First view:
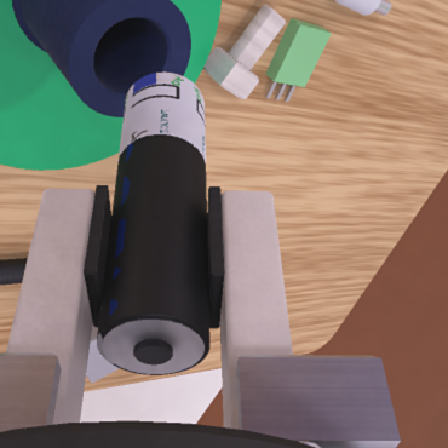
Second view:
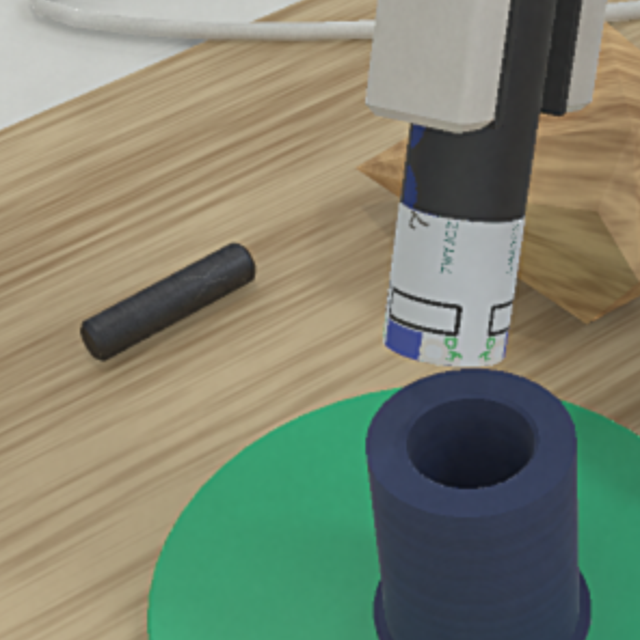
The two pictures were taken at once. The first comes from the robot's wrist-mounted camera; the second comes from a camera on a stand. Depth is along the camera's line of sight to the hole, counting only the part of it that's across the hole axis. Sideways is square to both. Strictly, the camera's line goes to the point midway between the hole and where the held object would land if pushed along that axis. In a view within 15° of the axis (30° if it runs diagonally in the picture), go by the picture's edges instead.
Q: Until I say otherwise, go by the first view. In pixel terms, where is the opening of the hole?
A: (132, 58)
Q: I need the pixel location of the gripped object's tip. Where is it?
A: (165, 105)
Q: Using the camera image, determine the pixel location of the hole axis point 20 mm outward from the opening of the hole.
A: (168, 98)
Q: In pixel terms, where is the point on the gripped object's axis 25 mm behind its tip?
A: (161, 179)
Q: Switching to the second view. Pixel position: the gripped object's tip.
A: (443, 349)
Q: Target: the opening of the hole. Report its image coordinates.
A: (470, 439)
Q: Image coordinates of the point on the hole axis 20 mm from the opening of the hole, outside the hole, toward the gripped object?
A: (463, 342)
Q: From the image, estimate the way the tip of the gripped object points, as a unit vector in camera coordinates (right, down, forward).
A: [-0.11, 0.96, 0.25]
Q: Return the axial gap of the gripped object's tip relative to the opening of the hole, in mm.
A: 17.5
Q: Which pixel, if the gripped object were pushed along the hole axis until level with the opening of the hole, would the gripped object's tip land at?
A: (449, 433)
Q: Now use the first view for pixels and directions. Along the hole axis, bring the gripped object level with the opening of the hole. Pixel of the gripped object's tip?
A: (134, 71)
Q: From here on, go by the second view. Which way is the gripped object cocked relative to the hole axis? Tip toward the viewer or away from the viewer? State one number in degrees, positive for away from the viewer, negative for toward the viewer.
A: -25
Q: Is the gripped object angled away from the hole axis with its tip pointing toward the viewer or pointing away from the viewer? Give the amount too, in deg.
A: 25° toward
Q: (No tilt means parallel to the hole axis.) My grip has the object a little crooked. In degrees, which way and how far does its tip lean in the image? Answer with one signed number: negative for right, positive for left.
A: 11°
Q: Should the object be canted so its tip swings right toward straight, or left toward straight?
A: Right
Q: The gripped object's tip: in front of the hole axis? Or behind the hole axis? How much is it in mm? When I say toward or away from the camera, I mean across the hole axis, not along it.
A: 1.7 mm behind
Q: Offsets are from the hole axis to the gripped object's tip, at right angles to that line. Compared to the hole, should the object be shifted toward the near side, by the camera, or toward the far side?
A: Toward the near side, 1.7 mm.
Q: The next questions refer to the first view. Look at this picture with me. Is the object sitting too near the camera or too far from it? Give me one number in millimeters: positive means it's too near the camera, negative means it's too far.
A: -3.0 mm
